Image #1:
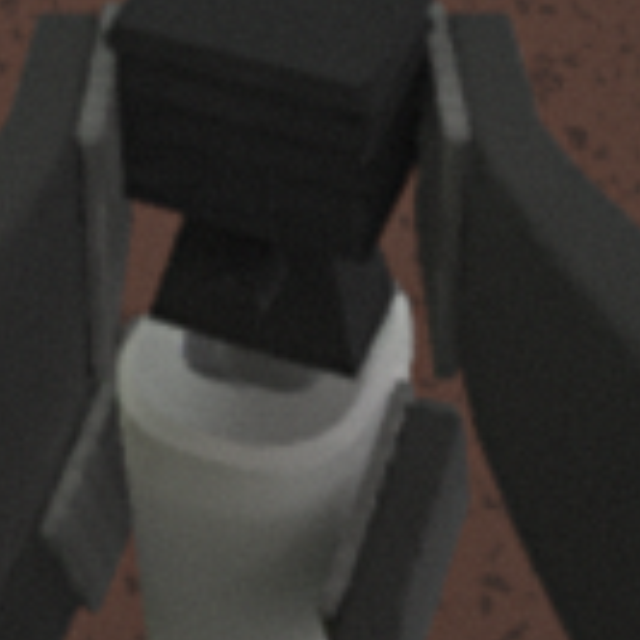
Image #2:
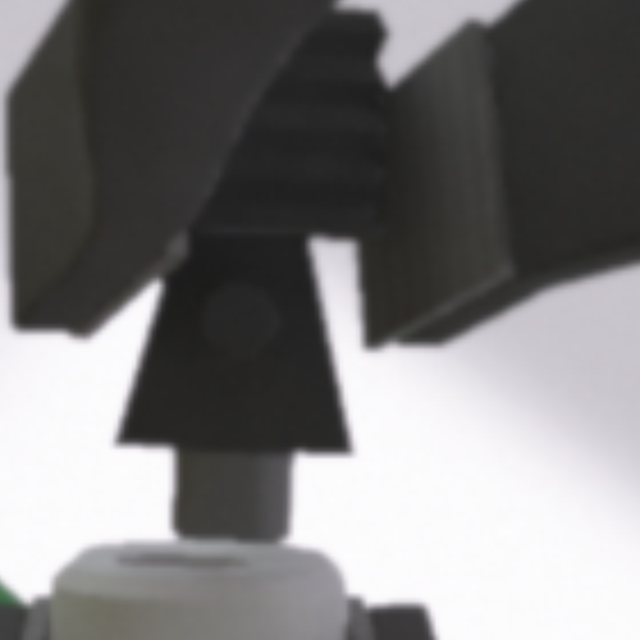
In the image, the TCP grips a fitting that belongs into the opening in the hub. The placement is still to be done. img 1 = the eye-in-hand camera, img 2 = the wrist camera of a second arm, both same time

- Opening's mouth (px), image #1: (241, 350)
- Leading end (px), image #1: (272, 361)
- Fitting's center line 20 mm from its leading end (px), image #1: (273, 178)
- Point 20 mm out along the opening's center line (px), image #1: (233, 168)
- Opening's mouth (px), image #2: (183, 560)
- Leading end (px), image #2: (230, 537)
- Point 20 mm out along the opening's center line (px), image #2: (187, 283)
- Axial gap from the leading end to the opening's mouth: 2.0 mm
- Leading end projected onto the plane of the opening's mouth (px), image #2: (230, 564)
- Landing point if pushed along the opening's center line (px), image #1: (273, 377)
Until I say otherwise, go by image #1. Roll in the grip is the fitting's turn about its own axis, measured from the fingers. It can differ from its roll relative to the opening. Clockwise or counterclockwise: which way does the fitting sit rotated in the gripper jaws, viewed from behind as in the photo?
Clockwise
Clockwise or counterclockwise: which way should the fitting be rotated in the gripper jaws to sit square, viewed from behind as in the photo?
Counterclockwise
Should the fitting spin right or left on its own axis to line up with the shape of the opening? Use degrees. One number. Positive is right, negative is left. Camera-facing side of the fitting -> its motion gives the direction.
-1.4
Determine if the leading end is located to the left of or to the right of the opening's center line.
Right
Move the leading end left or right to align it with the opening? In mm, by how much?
2.4 mm left
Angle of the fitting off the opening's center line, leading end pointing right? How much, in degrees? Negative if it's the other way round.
-1.2
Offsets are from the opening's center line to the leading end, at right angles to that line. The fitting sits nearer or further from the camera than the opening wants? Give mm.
Nearer, 3.0 mm.
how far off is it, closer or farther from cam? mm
closer, 3.0 mm
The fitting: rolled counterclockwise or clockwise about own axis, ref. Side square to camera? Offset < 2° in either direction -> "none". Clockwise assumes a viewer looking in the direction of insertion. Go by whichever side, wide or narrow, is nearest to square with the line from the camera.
Clockwise
